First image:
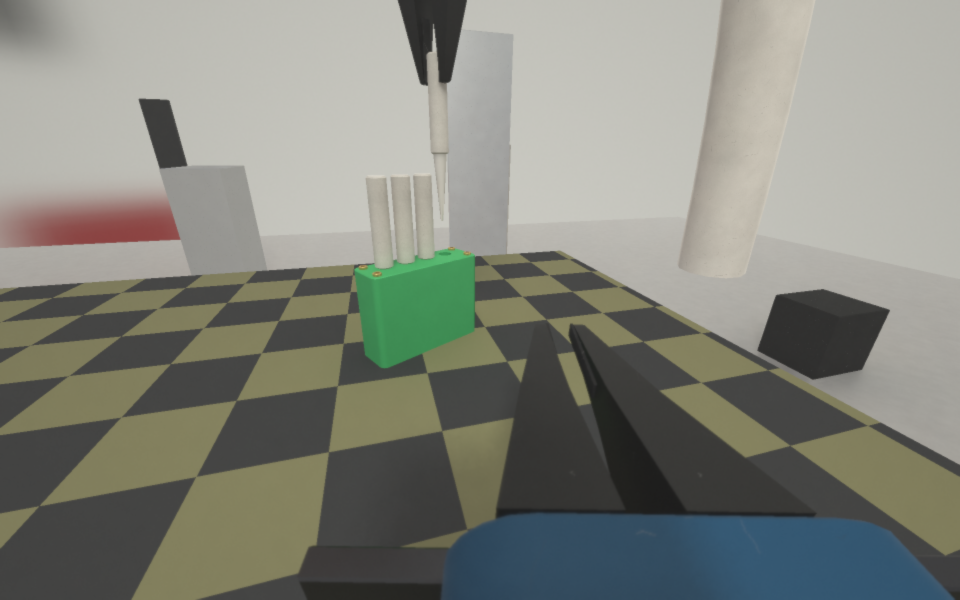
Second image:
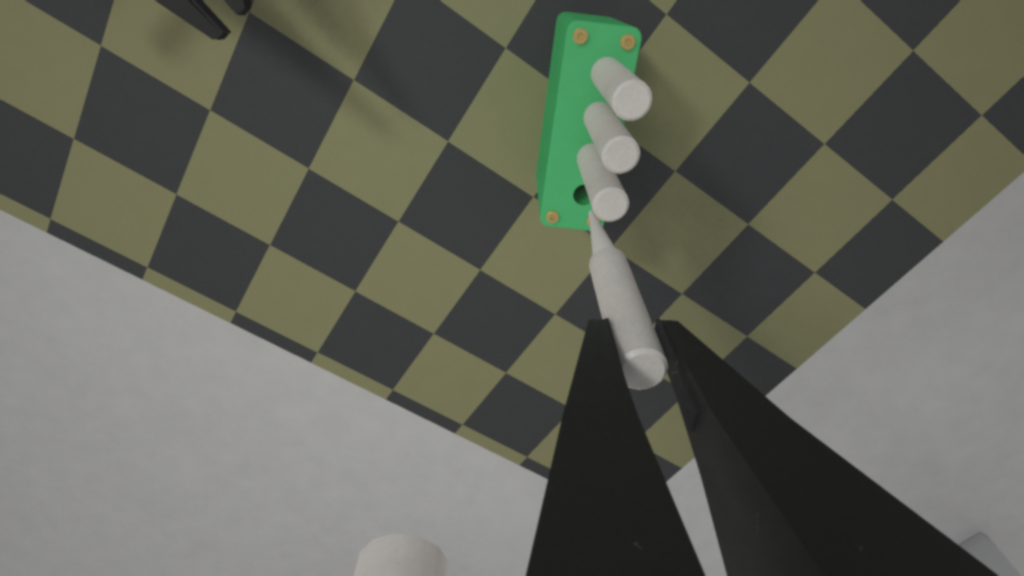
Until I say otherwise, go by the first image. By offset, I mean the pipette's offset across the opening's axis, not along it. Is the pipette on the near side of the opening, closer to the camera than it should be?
Yes
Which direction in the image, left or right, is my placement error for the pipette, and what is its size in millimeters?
Left, 1 mm
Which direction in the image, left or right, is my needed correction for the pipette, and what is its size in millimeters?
Right, 1 mm
